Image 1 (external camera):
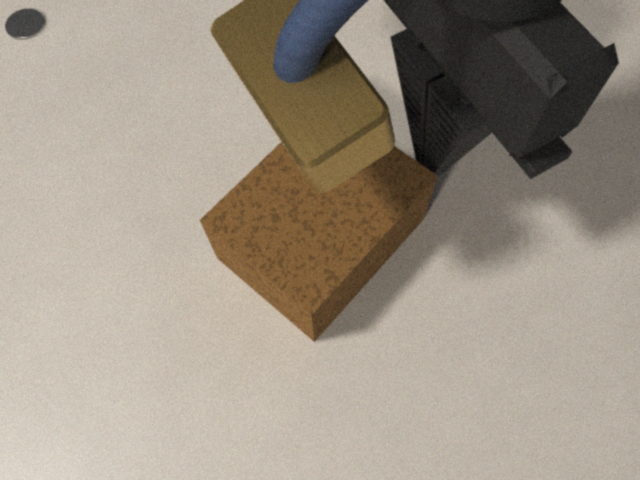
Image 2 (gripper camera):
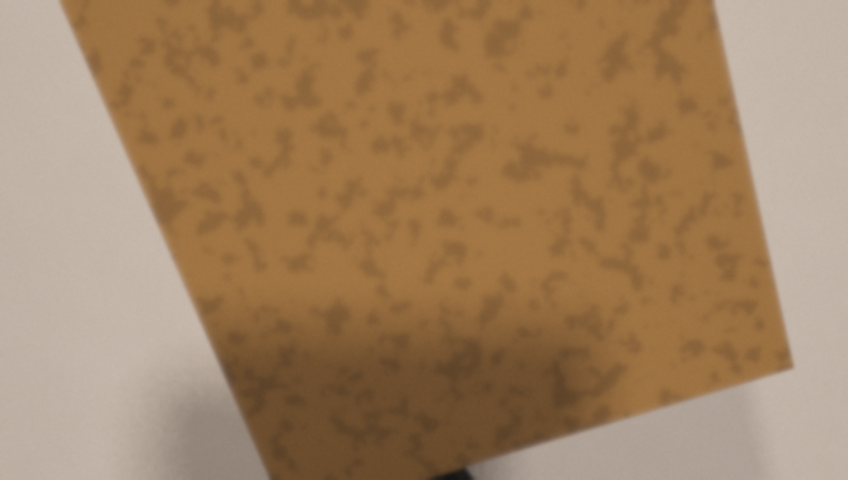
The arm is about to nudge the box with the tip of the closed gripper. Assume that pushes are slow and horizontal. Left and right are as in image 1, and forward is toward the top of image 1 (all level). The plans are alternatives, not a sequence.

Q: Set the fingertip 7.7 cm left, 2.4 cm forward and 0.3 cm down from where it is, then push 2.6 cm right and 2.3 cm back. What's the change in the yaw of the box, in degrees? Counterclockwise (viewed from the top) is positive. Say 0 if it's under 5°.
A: -26

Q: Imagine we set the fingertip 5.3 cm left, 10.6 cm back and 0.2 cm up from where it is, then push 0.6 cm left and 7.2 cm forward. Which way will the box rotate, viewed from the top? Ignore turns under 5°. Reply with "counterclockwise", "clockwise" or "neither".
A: clockwise

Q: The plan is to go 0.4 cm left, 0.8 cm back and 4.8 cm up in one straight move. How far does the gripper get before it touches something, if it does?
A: All the way

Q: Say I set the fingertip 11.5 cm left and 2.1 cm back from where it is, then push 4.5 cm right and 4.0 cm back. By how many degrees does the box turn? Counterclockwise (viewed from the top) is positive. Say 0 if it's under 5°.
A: 46

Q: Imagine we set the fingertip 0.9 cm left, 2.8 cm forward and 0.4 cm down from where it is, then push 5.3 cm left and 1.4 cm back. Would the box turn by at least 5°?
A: Yes.

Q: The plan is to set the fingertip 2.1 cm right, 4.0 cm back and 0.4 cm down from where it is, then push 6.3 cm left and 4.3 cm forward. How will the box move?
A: It slides, and turns counterclockwise by about 50° (seen from above).

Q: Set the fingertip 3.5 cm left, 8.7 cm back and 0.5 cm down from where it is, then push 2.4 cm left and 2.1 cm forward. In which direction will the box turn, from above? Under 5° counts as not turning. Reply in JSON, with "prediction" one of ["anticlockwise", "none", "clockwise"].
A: {"prediction": "clockwise"}

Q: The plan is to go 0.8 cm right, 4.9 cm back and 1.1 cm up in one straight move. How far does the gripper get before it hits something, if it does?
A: About 1.3 cm

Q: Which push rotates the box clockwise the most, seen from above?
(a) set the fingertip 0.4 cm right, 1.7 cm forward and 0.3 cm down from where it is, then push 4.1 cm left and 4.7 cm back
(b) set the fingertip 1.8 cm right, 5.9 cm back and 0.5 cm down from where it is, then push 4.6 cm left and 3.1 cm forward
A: (a)

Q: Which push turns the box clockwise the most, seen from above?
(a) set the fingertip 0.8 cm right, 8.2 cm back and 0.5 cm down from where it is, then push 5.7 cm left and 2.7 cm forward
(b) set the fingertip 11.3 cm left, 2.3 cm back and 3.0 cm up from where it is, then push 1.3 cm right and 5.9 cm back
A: (a)
